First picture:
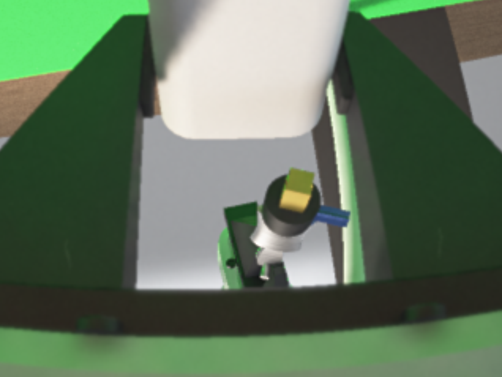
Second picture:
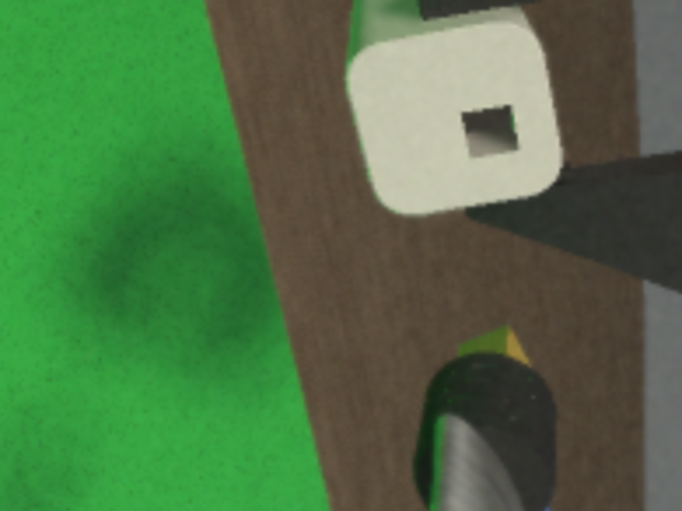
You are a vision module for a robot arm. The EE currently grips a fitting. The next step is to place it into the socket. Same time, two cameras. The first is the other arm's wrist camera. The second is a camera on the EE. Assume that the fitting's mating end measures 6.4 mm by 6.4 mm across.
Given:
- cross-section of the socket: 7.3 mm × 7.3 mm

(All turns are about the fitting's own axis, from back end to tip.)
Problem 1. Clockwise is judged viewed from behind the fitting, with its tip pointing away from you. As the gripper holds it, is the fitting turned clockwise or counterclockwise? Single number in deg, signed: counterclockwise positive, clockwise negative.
28.0
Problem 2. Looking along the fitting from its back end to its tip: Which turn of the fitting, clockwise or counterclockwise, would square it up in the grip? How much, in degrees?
28.0 degrees clockwise
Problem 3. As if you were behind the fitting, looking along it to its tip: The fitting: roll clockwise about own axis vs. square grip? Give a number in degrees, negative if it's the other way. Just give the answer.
-28.0
